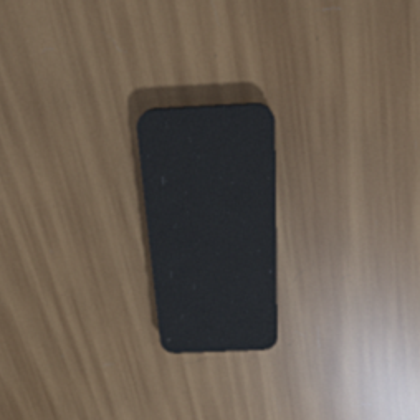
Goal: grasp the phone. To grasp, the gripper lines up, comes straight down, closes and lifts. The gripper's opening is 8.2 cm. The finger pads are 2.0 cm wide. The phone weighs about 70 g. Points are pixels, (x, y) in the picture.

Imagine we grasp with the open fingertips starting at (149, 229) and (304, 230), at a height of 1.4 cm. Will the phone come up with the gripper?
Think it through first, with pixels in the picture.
Way in: clear.
Between the pads: nothing. They close 0.5 cm short of it.
Answer: No
